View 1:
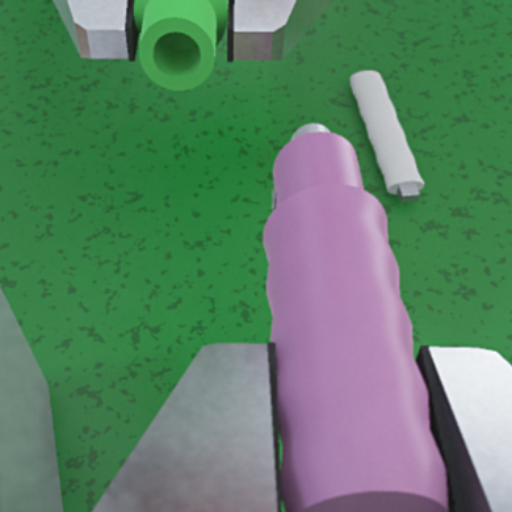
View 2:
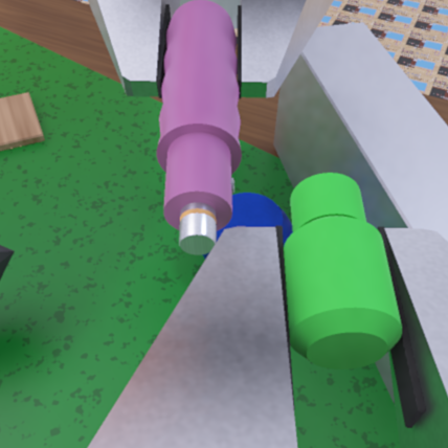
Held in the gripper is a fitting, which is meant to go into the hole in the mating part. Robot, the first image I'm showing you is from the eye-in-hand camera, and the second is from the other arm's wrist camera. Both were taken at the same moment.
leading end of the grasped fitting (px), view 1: (310, 141)
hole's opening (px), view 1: (176, 55)
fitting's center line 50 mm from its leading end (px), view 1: (354, 442)
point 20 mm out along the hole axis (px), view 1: (166, 159)
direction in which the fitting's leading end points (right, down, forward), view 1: [0.00, -0.82, 0.57]
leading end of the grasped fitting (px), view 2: (197, 245)
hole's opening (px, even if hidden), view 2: (325, 198)
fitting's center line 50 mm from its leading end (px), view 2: (201, 54)
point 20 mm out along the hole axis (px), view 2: (312, 111)
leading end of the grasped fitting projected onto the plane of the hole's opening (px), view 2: (197, 249)
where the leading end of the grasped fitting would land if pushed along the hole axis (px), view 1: (310, 137)
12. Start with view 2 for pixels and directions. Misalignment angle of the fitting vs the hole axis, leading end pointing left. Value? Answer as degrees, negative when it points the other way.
-1
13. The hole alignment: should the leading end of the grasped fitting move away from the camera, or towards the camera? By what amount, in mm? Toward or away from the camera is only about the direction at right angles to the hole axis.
towards, 10.7 mm
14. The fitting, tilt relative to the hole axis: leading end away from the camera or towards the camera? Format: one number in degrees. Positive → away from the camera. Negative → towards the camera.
+4
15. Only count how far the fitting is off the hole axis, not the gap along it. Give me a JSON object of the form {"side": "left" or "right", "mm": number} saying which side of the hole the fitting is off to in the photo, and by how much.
{"side": "left", "mm": 19.4}
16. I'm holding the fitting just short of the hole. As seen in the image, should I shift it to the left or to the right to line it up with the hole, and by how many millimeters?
To the right, 19.4 mm
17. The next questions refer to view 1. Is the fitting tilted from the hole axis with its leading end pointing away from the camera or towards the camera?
away
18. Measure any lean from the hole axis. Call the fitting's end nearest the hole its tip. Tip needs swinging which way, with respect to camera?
Toward the camera.
